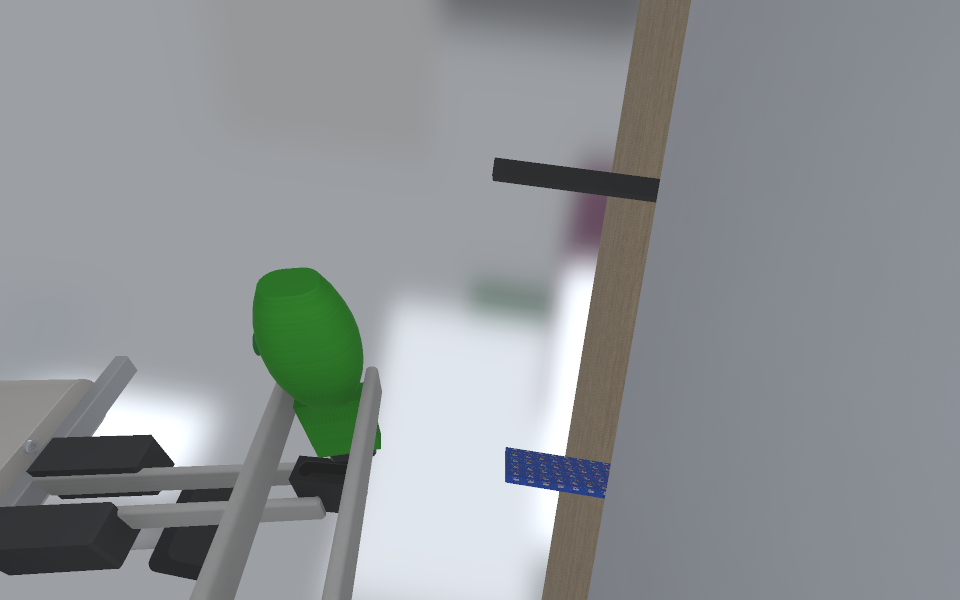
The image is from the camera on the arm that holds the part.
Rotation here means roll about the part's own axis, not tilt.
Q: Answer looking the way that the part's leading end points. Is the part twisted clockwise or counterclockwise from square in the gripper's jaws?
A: Counterclockwise
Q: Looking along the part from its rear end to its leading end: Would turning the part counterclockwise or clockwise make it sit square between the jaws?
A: Clockwise
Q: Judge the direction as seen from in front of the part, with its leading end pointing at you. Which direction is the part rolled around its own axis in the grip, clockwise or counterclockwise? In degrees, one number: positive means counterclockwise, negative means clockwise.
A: -6
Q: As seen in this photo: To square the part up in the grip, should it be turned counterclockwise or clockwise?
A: Clockwise
